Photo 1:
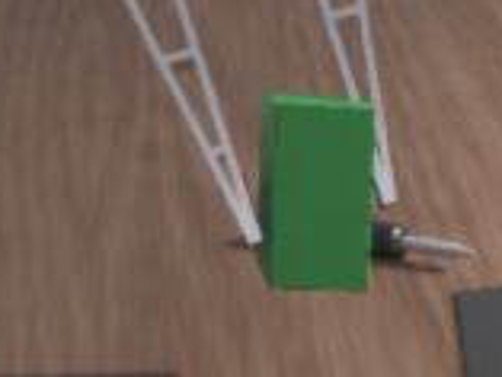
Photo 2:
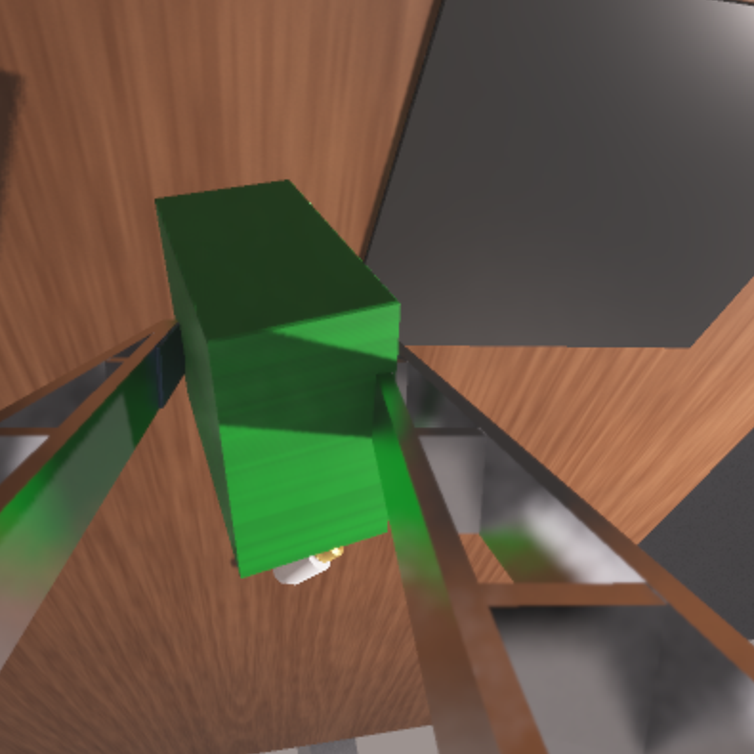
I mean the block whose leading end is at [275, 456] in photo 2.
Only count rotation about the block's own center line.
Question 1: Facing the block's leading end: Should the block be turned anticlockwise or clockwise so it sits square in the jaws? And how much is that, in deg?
anticlockwise, 19.1°

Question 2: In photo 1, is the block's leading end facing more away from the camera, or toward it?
toward

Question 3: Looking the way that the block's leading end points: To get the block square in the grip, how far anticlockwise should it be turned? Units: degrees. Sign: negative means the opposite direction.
-19.1
